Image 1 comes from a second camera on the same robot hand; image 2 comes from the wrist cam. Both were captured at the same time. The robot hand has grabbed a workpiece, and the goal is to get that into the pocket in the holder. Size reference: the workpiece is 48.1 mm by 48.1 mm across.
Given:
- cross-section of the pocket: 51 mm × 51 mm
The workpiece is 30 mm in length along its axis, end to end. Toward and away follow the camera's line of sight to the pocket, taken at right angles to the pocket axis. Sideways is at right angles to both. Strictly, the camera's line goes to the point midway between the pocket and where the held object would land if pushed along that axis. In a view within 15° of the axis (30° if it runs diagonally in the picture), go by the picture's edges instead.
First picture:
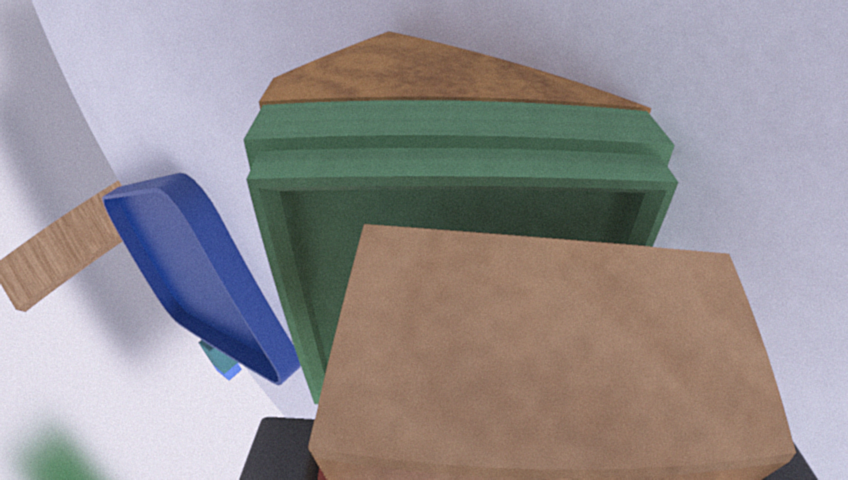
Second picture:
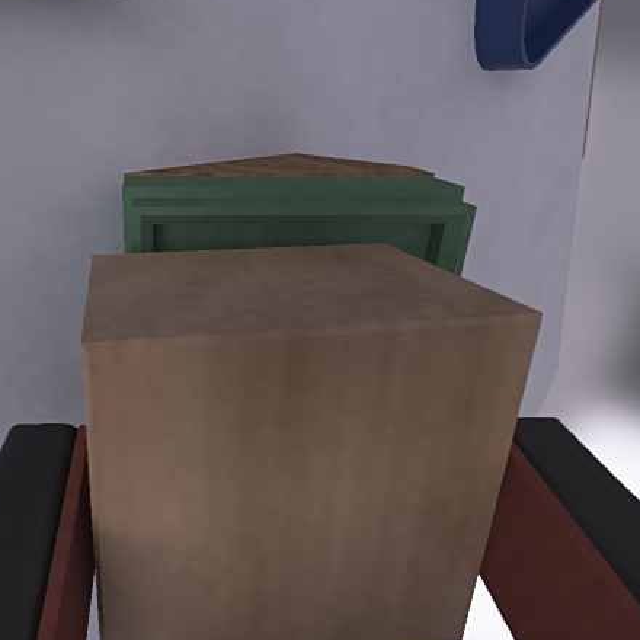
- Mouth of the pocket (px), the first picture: [459, 322]
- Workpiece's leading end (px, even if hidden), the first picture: [527, 343]
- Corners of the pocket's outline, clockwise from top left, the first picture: [276, 200], [650, 201], [568, 391], [327, 397]
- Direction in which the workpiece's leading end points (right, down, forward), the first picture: [0.10, -0.70, 0.70]
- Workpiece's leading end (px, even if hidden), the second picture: [238, 379]
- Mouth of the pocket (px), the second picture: [290, 357]
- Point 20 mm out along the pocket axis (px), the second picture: [327, 435]
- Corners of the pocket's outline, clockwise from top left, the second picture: [152, 226], [452, 226], [401, 462], [155, 466]
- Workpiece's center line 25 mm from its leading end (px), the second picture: [294, 492]
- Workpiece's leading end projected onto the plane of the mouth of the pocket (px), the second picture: [233, 362]
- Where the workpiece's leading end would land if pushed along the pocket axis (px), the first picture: [522, 317]

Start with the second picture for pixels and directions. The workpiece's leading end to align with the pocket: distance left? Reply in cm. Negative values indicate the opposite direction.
-1.02

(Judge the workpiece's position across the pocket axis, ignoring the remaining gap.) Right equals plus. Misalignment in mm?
-10.2 mm

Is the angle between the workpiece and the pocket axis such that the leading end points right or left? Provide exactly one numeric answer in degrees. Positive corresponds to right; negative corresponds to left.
-7.3

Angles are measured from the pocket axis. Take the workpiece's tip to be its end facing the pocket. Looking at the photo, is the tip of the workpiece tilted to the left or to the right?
To the left.
